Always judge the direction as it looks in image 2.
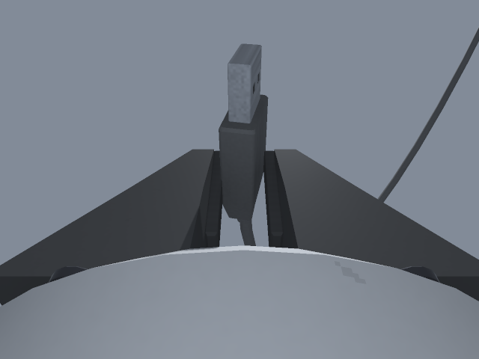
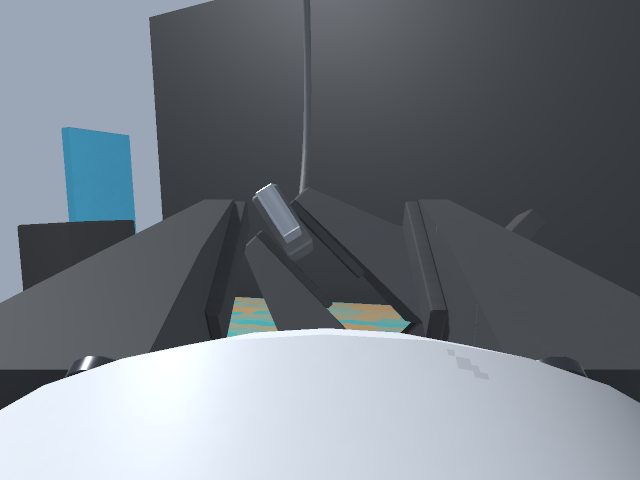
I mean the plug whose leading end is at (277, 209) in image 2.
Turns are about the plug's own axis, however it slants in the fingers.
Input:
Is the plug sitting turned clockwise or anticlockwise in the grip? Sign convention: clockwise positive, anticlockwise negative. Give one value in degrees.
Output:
+12
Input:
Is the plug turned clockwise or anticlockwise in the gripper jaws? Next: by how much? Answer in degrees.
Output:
12° clockwise
